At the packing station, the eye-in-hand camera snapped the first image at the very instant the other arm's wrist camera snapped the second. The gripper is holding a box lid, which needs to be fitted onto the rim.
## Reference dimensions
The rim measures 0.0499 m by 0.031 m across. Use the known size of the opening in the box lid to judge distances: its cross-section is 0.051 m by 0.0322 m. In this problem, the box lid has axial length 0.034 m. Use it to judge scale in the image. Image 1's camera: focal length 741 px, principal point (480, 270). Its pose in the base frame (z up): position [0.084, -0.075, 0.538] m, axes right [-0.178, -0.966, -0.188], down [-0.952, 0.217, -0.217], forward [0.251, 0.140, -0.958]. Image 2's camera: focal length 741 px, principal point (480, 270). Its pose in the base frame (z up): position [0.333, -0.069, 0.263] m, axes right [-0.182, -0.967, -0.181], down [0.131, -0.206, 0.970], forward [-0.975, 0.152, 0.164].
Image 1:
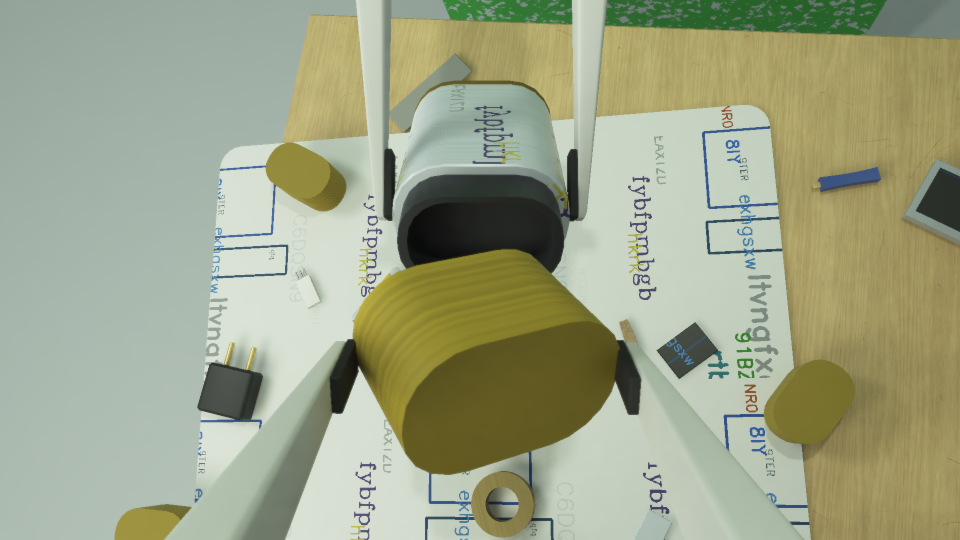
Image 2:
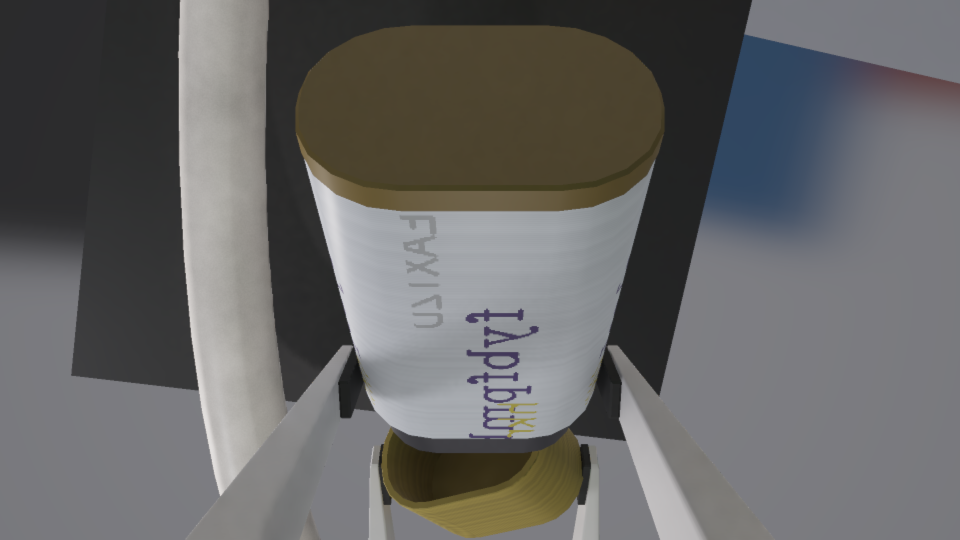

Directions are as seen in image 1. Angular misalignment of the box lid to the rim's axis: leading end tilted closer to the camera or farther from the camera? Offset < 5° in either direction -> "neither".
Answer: neither
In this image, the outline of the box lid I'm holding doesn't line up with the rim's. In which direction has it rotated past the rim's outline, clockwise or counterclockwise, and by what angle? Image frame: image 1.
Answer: Clockwise, 3°.
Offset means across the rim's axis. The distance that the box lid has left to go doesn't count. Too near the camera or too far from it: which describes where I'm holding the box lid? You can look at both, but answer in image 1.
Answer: Too far from it.
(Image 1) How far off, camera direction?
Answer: 2.8 mm too far from the camera.
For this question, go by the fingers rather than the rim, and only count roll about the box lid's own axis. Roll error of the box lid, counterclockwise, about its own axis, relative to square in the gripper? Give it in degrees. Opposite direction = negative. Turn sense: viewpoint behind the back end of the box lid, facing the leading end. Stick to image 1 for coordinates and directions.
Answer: -4
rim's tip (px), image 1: (480, 243)
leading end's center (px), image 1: (454, 317)
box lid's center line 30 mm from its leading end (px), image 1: (508, 387)
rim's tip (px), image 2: (480, 397)
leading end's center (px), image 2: (458, 441)
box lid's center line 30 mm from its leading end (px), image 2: (500, 472)
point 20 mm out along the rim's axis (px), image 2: (480, 429)
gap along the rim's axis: 34.8 mm
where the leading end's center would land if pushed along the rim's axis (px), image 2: (455, 388)
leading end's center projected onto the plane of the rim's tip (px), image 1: (458, 251)
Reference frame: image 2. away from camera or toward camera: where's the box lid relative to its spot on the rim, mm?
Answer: away from camera, 2.7 mm
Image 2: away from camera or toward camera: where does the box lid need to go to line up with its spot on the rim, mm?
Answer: toward camera, 2.7 mm
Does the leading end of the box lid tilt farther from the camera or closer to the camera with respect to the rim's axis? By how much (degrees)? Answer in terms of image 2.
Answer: closer, 1°
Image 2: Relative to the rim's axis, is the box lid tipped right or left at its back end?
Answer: right
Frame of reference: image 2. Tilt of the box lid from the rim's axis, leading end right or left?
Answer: left
